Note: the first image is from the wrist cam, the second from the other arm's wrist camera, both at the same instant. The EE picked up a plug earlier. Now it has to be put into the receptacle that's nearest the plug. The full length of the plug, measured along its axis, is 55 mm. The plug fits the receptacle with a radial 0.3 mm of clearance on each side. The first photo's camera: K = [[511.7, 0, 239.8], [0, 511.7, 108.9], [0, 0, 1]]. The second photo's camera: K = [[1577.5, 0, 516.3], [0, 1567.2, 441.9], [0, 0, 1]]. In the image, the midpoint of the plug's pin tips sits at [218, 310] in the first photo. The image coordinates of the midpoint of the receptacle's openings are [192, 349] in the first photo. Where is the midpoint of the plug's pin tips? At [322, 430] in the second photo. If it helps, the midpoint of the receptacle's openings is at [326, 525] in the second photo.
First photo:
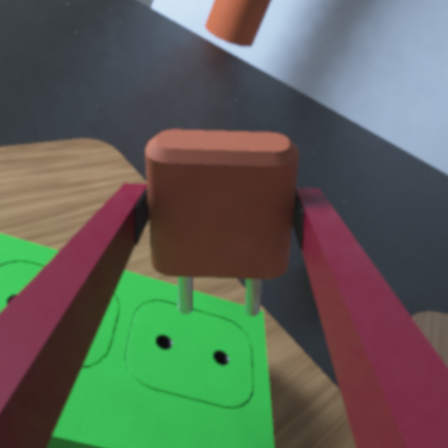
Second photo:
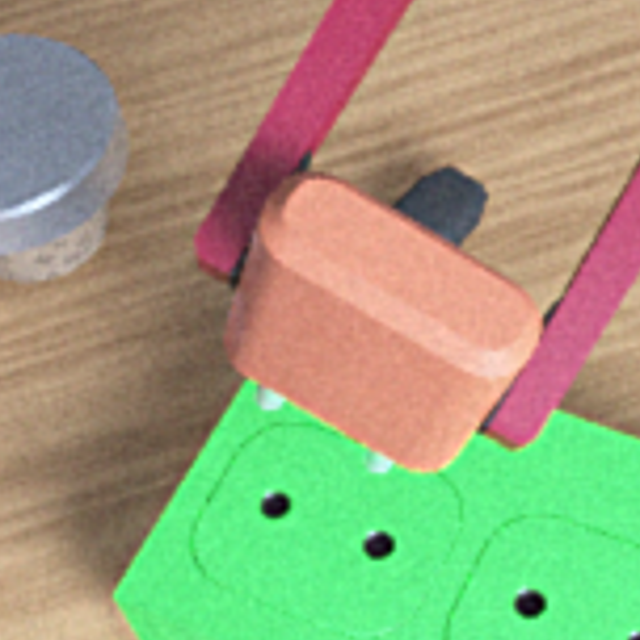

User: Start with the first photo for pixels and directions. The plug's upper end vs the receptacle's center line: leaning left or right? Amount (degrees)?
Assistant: 19° left

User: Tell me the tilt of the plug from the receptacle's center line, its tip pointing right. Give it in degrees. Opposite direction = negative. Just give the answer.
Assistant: 19

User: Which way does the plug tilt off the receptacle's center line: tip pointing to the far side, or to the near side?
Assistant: Far side

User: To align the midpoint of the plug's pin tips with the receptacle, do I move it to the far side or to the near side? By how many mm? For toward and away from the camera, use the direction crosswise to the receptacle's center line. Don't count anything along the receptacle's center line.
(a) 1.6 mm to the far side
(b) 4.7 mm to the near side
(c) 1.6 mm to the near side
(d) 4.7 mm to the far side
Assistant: d

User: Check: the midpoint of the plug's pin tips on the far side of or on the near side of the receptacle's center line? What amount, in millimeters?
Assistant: 4.7 mm to the near side
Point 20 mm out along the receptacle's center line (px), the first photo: [216, 305]
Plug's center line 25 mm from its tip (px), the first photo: [220, 240]
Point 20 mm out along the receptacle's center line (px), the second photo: [309, 465]
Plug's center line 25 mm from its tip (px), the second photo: [356, 364]
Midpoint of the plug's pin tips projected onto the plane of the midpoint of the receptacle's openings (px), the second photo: [341, 501]
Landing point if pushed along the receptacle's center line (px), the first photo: [191, 363]

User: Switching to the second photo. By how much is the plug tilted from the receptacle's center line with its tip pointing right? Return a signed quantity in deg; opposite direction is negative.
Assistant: -15
